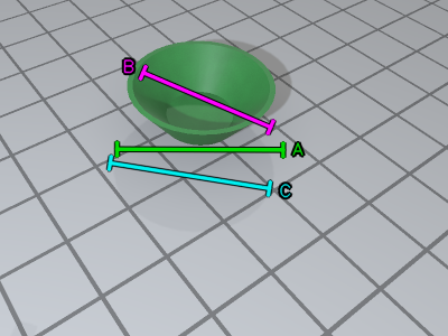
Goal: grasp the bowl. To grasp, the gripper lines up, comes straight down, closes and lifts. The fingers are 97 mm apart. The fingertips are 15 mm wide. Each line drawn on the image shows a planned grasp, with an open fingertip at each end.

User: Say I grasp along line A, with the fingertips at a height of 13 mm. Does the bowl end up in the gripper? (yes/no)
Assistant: no
